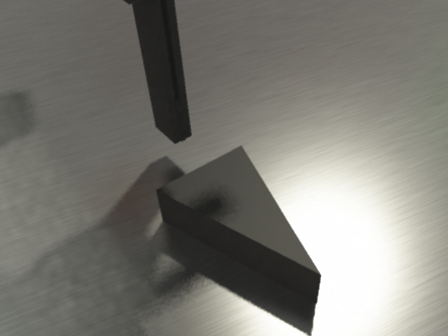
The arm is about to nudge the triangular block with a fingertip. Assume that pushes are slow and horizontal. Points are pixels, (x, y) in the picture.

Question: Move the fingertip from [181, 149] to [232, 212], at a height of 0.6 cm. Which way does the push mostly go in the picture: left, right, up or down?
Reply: down

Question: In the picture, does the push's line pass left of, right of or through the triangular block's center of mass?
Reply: Through it

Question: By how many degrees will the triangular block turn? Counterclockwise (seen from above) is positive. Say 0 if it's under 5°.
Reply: 0
